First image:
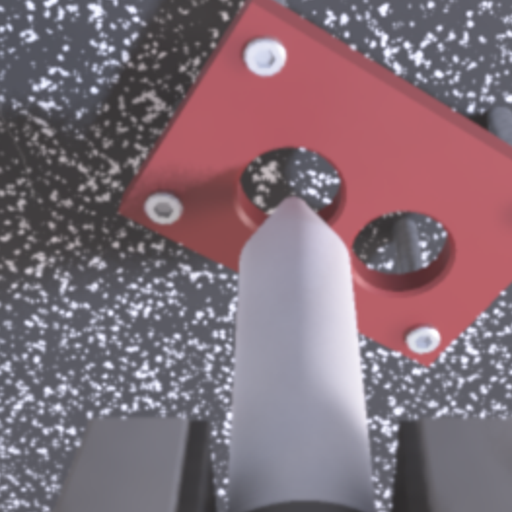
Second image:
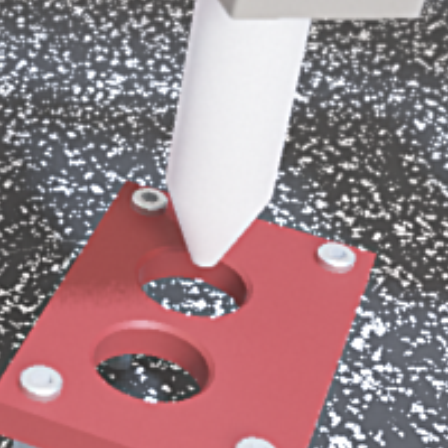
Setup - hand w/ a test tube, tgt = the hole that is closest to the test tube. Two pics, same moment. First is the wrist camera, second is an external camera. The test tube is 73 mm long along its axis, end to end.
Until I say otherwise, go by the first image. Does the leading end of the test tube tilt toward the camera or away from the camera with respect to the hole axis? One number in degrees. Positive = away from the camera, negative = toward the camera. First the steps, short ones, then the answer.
If it were straight, the test tube would be seen about 33° from end-on
It's seen about 36° from end-on
Its tail end leans 36 - 33 = 3° away from the camera, so its leading end points toward the camera
=> -3

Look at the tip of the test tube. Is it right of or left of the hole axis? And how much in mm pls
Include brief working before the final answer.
Leading end at (293, 207), hole at (289, 195)
Gap along the axis ≈ 4.4 mm
Pushed straight in, it lands at (293, 191)
Its miss has a component of 3.6 px right
Scale that way ≈ 6.39 px/mm
Offset = 3.6 / 6.39 = 0.6 mm
=> Right, 0.6 mm

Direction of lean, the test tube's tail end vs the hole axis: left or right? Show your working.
Leading end at (293, 207)
50 mm back along its center line: (300, 480)
If it were straight, that would be at (288, 469)
The difference has a component of 12.4 px right
At about 9.45 px/mm, that's 12.4 / 9.45 = 1.3 mm
Its tail end leans asin(1.3 / 50) = 1° that way, so its leading end points left
=> Right
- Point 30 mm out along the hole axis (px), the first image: (286, 321)
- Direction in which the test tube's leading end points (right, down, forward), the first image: [-0.03, -0.58, 0.81]
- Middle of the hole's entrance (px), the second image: (193, 279)
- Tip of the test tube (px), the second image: (204, 258)
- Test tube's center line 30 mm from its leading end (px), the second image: (237, 88)
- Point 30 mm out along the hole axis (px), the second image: (231, 110)
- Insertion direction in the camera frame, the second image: [-0.06, 0.81, 0.59]
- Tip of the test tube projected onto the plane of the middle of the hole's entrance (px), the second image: (198, 281)
